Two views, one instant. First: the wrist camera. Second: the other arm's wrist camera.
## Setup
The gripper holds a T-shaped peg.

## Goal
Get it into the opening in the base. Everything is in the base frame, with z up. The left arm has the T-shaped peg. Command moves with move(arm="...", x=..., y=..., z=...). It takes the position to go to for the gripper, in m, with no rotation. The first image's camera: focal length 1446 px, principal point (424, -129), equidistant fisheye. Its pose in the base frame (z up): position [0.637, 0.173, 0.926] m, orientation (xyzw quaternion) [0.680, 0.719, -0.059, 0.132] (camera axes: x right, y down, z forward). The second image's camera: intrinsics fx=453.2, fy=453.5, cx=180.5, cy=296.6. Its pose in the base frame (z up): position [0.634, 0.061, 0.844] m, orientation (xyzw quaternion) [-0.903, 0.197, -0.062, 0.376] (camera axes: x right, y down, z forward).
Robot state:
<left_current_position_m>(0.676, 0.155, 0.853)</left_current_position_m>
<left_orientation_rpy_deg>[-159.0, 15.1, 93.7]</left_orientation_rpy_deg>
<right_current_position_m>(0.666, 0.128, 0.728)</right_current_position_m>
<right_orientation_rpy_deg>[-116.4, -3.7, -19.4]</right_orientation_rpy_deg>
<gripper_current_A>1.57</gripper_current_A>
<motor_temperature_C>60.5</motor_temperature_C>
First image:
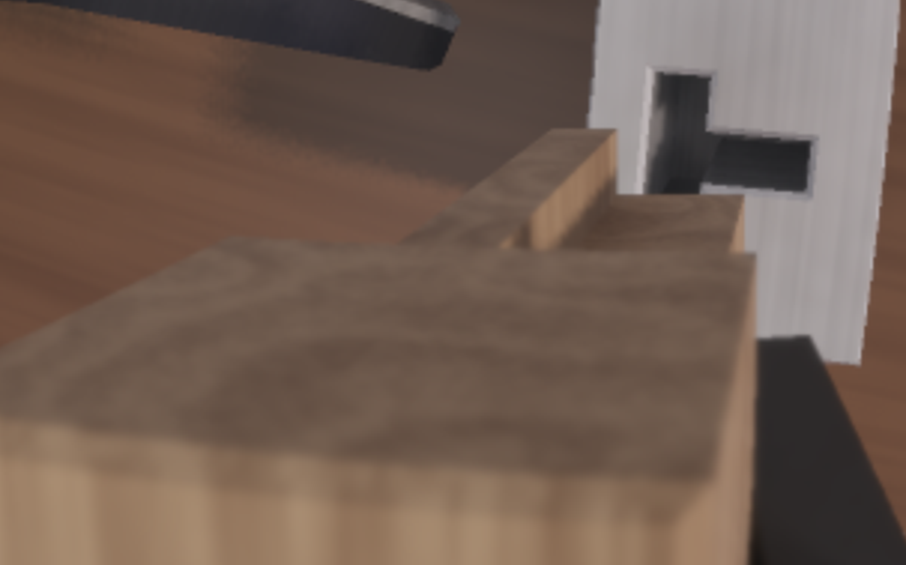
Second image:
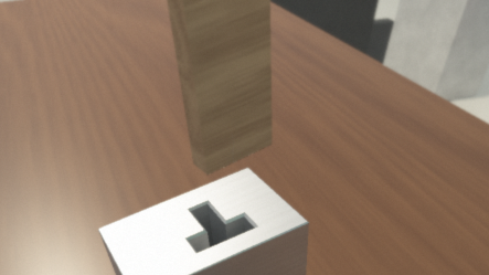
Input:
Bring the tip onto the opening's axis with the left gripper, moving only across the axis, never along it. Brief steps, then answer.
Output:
Now at (0.676, 0.155, 0.853)
Move by (-0.003, 0.006, 0.000)
x: 0.676 - 0.003 = 0.673
y: 0.155 + 0.006 = 0.161
z: 0.853 + 0.000 = 0.853
So: move(arm="left", x=0.673, y=0.161, z=0.853)

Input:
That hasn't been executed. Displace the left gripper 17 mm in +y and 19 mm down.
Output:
move(arm="left", x=0.676, y=0.172, z=0.834)
